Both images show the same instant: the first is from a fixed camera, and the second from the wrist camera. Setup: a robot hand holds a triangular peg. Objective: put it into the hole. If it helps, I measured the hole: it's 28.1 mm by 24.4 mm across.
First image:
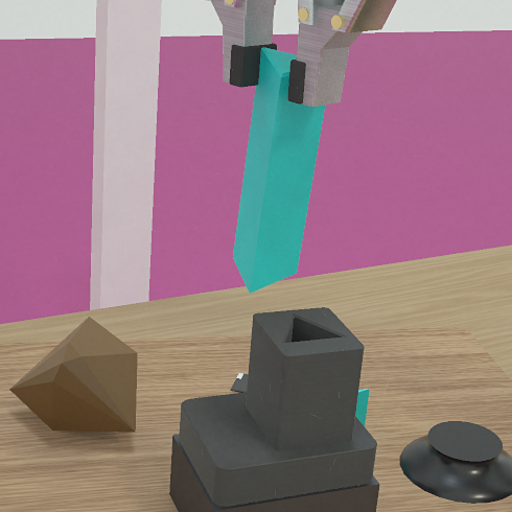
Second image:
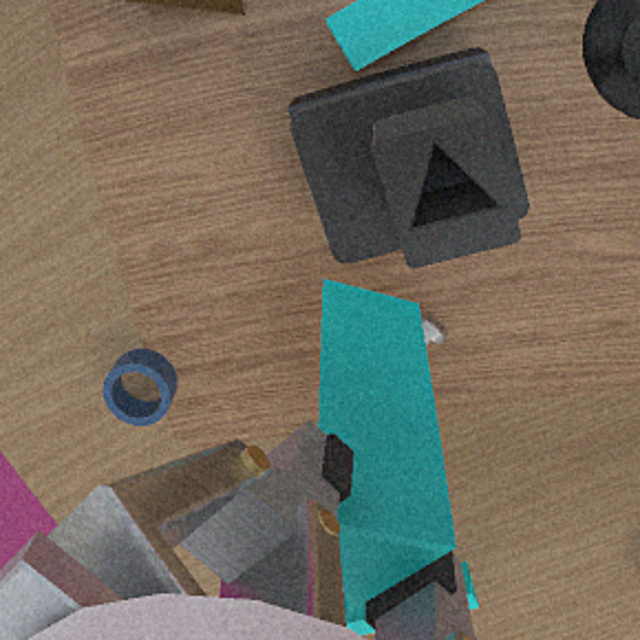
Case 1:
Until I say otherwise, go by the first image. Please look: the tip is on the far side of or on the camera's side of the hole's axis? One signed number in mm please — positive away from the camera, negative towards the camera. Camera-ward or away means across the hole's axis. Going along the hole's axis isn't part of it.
-28
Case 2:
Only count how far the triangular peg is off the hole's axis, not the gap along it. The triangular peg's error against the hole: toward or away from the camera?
Toward
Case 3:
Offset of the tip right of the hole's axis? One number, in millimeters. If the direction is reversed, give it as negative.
-22
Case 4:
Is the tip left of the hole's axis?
Yes
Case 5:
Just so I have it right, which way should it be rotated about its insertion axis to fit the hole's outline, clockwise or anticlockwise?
Clockwise
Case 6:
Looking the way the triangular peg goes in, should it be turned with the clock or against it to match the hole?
With it
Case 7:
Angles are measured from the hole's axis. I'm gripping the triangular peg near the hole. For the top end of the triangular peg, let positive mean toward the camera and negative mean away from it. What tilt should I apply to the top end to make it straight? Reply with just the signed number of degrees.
-8
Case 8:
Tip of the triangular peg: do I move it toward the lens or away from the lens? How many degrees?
Toward the lens, 8°
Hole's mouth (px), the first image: (307, 330)
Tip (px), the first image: (259, 276)
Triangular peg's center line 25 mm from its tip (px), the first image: (267, 222)
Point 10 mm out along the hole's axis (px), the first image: (309, 310)
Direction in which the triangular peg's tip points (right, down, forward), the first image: [-0.17, 0.84, 0.51]
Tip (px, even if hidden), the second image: (362, 312)
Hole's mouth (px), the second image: (448, 193)
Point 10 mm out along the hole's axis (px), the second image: (451, 201)
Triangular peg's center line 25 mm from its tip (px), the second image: (365, 363)
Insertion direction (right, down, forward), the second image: [0.03, -0.55, 0.83]
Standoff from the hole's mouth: 36 mm
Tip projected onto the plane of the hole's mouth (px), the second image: (364, 270)
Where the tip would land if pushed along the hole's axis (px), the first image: (252, 355)
